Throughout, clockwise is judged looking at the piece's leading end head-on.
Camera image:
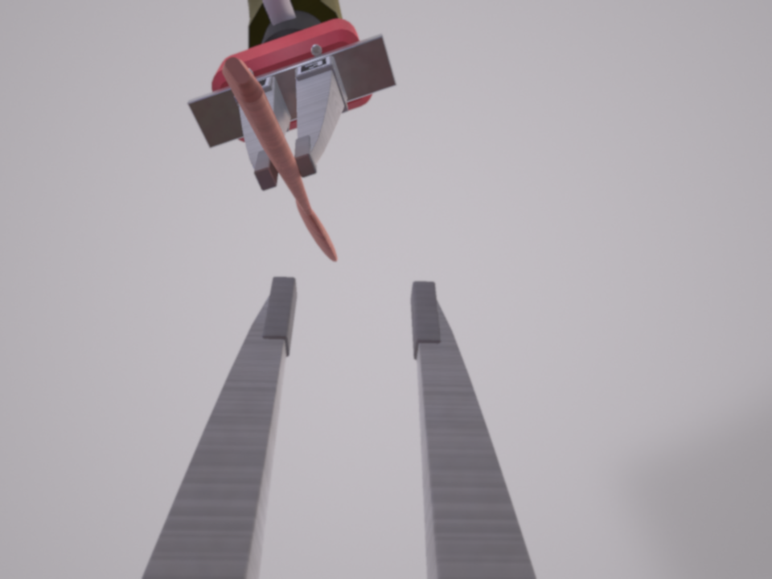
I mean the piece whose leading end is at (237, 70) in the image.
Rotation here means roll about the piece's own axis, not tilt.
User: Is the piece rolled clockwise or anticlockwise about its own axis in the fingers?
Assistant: Anticlockwise
